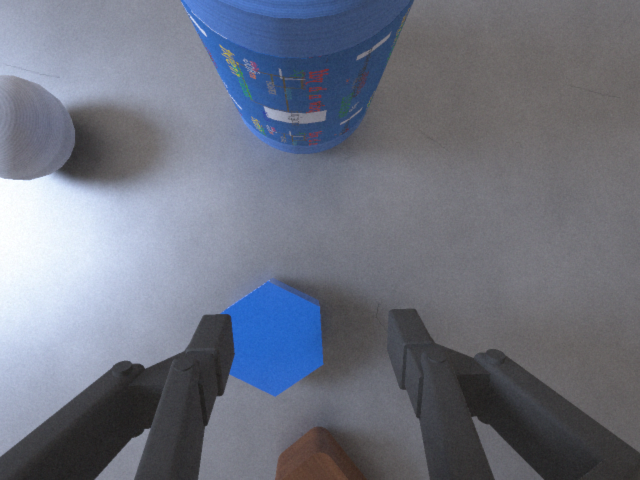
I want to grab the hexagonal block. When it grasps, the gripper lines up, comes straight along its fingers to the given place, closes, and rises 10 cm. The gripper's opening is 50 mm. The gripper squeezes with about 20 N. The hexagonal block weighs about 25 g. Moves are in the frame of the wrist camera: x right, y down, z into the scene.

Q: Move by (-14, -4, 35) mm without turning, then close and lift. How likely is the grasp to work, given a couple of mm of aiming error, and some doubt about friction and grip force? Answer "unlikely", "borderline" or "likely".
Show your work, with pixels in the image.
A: Open fingertips: (217, 304) and (338, 300)
Their height above the table: 14 mm
Way in: clear.
The fingers overlap it by 8 mm from their tips.
Width at the pads: 39 mm
Once gripped, the pads press on it head-on.
Weight: about 25 g
Center of mass: (274, 333)
The pads can hold that.
Answer: likely

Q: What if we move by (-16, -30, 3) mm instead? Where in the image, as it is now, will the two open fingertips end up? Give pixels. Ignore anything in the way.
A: (186, 241) and (337, 237)

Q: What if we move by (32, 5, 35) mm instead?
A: (330, 326) and (450, 322)
